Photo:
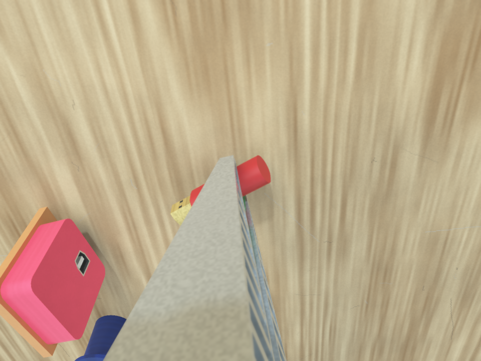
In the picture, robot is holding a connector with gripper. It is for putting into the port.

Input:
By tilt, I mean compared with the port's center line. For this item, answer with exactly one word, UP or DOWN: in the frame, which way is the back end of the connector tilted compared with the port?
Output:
UP

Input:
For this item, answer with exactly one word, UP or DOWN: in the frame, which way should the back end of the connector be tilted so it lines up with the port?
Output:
DOWN

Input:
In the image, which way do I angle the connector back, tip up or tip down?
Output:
Tip up

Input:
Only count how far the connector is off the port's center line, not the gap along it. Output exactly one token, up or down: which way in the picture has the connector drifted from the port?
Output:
up

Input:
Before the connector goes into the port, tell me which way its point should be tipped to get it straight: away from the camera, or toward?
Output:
Toward
